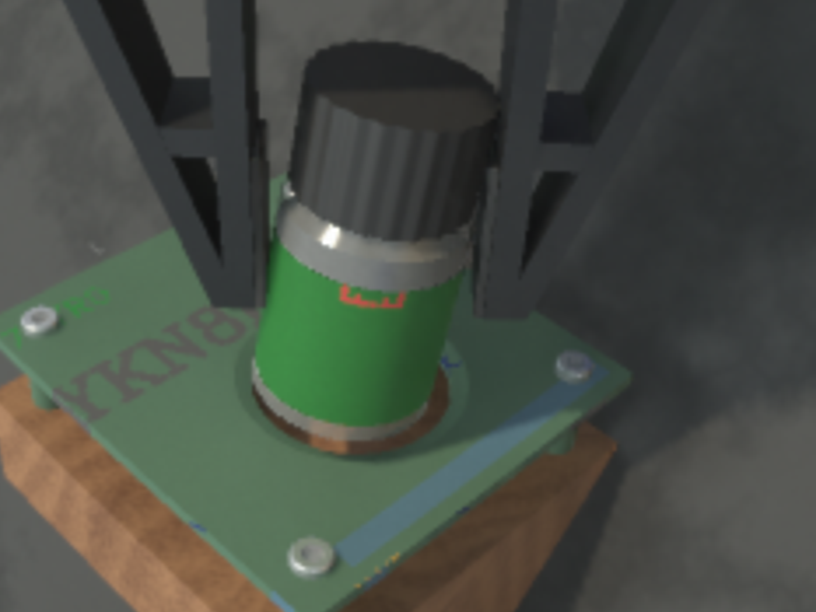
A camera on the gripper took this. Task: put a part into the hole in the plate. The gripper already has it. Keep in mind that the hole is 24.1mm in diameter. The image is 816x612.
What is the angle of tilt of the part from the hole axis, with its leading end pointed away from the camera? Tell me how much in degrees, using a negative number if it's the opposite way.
-3.2
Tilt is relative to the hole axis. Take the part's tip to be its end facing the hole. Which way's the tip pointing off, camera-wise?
Toward the camera.
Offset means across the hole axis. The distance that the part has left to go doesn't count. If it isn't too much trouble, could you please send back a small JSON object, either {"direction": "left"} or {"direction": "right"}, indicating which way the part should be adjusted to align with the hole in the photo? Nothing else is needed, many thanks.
{"direction": "right"}
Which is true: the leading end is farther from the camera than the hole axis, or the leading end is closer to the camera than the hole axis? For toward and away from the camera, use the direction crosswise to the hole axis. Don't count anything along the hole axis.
closer
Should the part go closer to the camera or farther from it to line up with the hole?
Farther
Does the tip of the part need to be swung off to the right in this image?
Yes.
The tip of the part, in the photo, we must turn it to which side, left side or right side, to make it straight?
right
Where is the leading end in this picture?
(339,392)
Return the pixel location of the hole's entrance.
(352,375)
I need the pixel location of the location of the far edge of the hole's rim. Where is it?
(357,311)
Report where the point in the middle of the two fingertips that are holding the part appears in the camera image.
(370,291)
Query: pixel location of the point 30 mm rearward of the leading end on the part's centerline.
(386,166)
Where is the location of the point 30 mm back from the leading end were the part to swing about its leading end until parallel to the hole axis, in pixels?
(356,171)
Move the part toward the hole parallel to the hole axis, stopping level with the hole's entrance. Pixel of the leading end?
(337,409)
